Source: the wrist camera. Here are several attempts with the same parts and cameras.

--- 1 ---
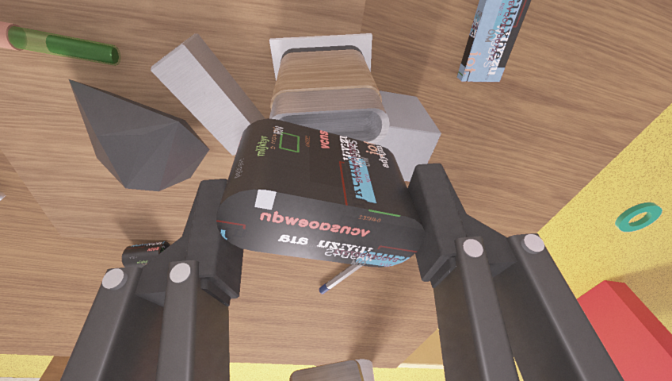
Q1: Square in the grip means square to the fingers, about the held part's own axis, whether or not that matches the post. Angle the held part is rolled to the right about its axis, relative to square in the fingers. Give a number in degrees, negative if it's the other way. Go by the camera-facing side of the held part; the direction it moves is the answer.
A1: 20

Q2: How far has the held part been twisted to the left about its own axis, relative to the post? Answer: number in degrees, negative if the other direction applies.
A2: -20

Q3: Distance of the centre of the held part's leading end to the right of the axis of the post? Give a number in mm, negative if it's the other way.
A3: -3.6

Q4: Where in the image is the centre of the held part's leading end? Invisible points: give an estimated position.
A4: x=321, y=159

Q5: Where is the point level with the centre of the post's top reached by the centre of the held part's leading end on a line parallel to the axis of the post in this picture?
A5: x=320, y=130

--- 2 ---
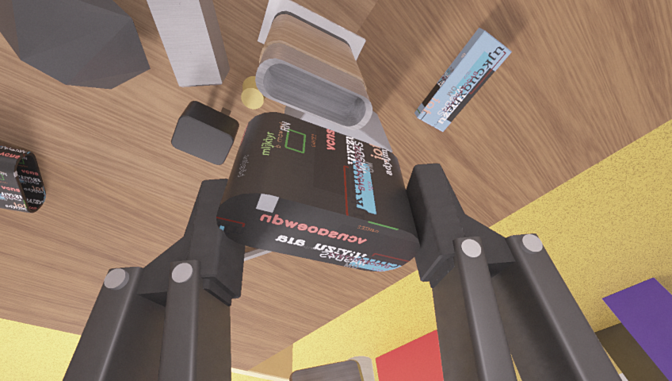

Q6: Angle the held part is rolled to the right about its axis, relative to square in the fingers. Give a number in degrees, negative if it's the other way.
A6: 25

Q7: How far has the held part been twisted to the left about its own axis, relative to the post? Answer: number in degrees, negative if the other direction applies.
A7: 2

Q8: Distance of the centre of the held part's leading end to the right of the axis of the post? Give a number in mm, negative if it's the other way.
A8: 1.2

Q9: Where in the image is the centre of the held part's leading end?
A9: x=325, y=156

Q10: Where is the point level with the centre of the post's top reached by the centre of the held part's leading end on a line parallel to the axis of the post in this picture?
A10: x=321, y=117

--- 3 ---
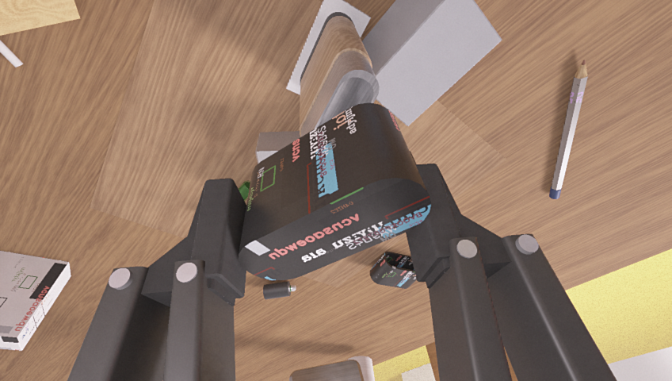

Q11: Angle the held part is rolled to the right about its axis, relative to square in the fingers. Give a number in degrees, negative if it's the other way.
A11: -30

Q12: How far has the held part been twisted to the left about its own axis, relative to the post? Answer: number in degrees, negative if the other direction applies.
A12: -30

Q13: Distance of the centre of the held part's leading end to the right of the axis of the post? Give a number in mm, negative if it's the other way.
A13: -7.2

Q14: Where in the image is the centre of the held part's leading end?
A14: x=321, y=157

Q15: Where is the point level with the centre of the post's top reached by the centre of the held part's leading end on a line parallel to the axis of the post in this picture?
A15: x=319, y=123

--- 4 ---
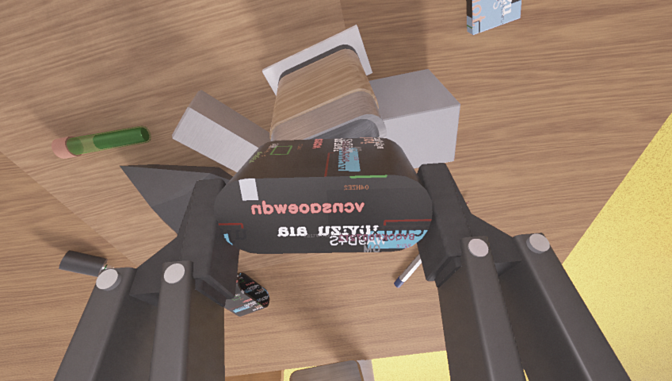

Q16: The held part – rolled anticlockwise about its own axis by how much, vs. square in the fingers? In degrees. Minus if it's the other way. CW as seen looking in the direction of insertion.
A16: -1

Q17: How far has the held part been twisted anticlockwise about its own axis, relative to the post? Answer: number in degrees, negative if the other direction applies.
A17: -21

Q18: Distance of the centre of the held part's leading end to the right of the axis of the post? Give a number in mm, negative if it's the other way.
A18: 0.3

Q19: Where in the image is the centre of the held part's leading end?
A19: x=328, y=169

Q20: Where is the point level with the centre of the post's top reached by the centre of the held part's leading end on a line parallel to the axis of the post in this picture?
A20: x=326, y=149

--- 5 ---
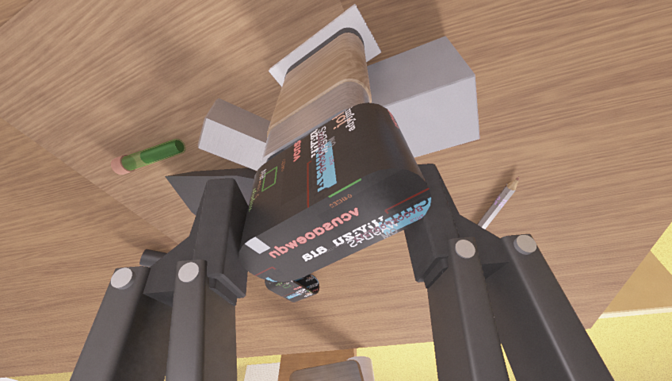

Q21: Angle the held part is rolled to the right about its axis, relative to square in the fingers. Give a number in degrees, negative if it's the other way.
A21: -32

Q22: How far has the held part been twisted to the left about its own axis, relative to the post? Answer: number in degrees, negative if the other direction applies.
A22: -1

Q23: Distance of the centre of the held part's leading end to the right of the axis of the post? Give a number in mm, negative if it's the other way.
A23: 4.1

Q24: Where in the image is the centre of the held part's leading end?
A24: x=323, y=159

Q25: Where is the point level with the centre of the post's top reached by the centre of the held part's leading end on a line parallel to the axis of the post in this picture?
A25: x=324, y=144

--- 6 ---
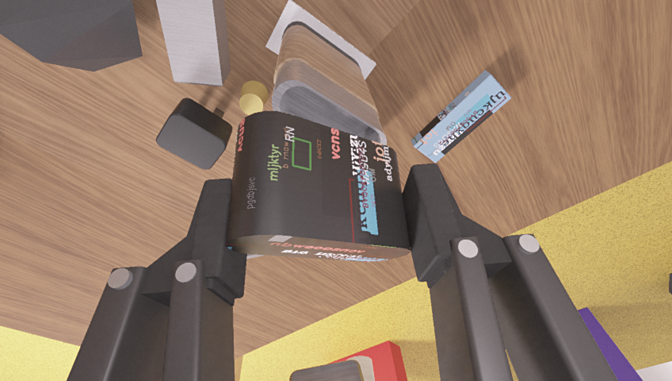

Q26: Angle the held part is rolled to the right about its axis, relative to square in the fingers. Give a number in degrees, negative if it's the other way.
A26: 31

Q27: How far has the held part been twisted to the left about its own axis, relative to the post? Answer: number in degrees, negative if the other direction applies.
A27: 5

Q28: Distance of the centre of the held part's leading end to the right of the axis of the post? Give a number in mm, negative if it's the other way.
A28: -4.1

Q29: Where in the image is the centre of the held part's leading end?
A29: x=324, y=147

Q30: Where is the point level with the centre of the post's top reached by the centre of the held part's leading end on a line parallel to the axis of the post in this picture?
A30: x=321, y=120

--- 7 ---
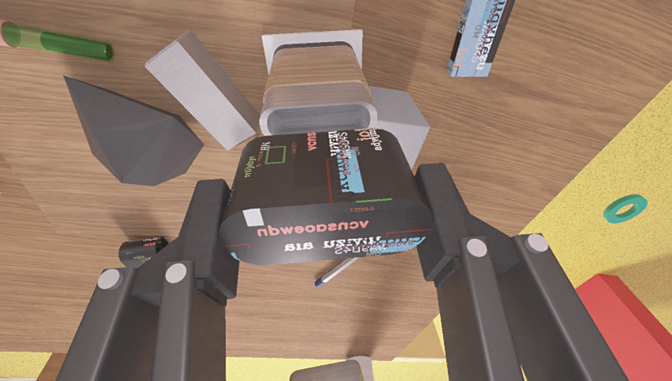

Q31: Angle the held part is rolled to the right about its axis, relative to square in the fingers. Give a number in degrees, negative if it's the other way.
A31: 0

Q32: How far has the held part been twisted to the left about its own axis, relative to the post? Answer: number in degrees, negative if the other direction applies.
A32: 0

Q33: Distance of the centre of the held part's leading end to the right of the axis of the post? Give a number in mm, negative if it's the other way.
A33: 0.0

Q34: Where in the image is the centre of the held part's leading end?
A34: x=321, y=159

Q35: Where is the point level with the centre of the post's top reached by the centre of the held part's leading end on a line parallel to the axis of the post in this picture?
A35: x=319, y=122

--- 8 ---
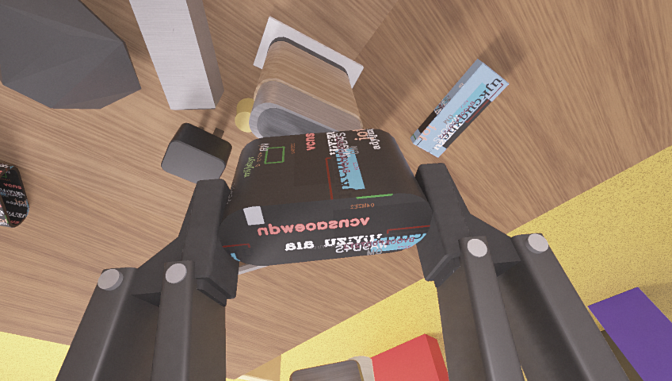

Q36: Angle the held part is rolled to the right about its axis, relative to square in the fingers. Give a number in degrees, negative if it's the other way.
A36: 0

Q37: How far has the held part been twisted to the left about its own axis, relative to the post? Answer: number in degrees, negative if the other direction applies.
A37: 29

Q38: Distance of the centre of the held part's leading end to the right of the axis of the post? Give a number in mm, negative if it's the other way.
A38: 2.8

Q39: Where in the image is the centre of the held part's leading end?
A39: x=320, y=161

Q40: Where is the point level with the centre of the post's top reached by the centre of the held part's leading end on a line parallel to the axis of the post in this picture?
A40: x=318, y=137
